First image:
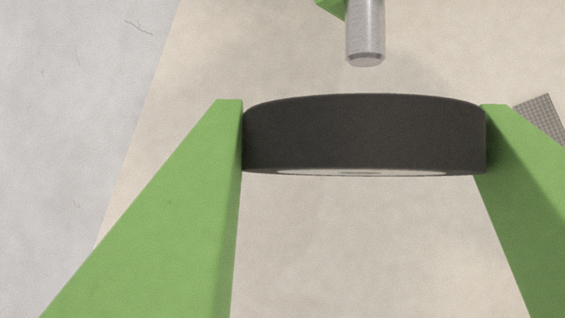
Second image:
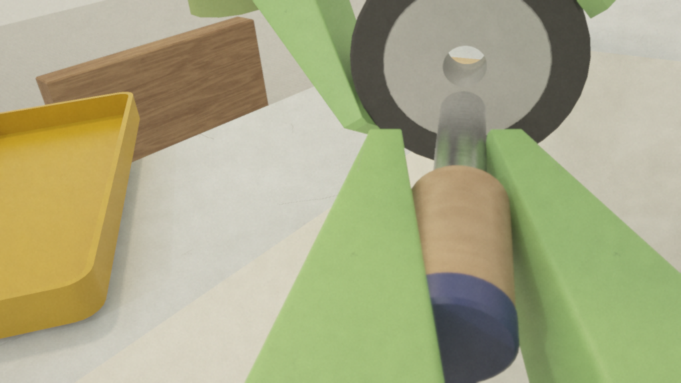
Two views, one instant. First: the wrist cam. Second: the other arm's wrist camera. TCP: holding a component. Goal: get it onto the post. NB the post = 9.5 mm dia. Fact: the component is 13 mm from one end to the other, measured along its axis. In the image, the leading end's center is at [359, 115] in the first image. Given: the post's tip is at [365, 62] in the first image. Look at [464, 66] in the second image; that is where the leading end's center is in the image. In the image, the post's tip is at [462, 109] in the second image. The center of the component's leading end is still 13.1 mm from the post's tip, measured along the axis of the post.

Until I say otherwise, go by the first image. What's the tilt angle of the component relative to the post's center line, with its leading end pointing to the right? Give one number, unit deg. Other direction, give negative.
1
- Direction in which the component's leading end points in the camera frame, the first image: [0.02, -1.00, 0.07]
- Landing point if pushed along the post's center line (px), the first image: [359, 58]

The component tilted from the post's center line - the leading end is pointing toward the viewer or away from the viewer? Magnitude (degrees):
3 deg toward

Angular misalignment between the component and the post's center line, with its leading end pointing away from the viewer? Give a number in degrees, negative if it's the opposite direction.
-3

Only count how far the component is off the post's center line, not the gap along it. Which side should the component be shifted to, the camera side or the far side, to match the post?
The far side, 3.2 mm.
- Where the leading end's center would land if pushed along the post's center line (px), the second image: [463, 94]
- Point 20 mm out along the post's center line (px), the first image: [365, 147]
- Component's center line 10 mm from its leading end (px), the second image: [466, 49]
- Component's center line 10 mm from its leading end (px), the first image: [359, 159]
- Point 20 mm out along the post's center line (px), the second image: [464, 67]

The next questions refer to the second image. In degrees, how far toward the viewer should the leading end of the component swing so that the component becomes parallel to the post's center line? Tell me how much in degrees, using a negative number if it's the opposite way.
-2

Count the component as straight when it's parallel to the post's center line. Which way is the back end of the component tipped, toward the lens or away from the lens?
Away from the lens

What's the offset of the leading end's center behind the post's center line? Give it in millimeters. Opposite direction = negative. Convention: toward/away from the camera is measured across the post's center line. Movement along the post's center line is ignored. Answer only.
-3.4

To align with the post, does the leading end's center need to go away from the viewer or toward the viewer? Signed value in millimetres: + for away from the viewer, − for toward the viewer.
3.4
